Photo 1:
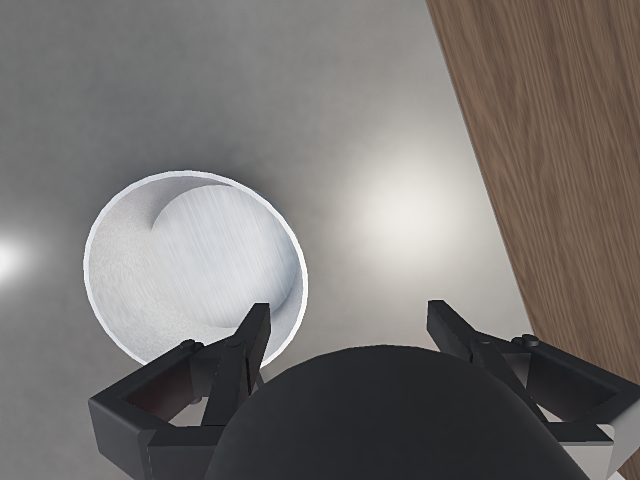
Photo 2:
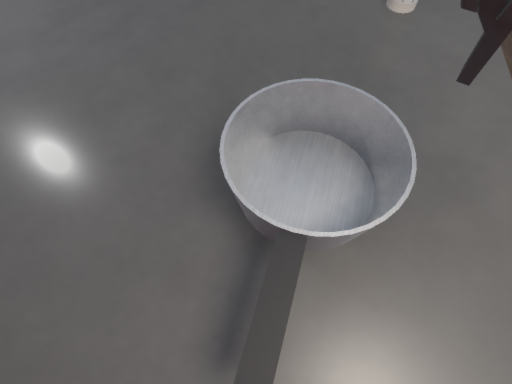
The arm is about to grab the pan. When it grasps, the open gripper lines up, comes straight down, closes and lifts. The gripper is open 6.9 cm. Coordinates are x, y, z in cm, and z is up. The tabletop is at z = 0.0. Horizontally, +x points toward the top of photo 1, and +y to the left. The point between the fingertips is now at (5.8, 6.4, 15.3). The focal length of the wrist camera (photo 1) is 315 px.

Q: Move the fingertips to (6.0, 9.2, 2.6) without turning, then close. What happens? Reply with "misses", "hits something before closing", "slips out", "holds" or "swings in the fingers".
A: swings in the fingers

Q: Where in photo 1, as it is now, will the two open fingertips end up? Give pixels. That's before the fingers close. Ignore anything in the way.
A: (261, 244) and (344, 242)

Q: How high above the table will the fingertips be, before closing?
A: 2.6 cm
